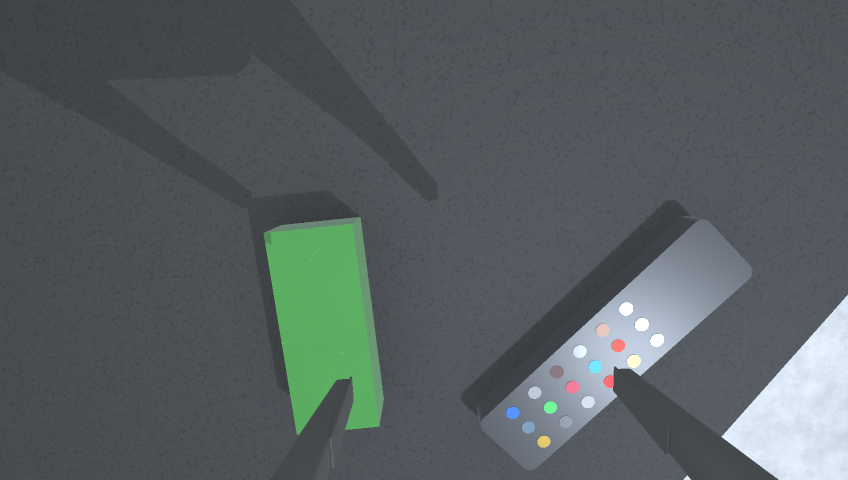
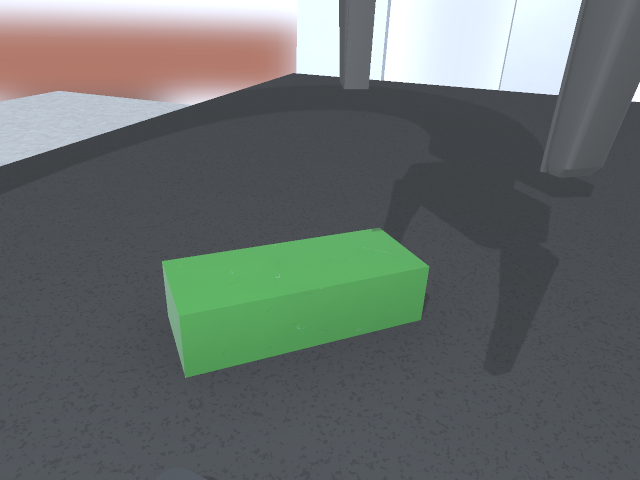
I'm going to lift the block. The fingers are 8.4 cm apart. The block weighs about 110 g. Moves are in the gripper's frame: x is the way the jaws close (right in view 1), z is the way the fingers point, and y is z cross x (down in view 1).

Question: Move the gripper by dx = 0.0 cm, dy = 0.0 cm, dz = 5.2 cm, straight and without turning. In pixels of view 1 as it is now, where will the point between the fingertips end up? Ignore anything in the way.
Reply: (467, 326)

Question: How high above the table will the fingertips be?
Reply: 5.0 cm

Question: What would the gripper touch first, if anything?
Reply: Nothing
